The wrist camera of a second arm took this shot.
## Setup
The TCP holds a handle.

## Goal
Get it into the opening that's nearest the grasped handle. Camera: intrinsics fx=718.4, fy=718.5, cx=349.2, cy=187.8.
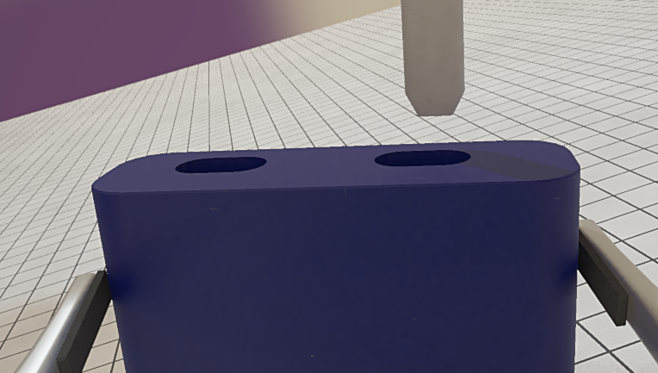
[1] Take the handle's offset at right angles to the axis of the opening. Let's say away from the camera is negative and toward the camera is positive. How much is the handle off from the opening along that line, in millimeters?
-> -6.8 mm

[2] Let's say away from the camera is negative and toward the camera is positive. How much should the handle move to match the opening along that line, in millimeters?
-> +6.8 mm

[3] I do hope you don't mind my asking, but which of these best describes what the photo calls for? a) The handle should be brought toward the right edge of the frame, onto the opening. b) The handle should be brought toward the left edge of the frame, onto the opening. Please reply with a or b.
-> b

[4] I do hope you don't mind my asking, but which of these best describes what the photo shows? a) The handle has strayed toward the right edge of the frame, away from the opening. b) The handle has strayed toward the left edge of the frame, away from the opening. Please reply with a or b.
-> a
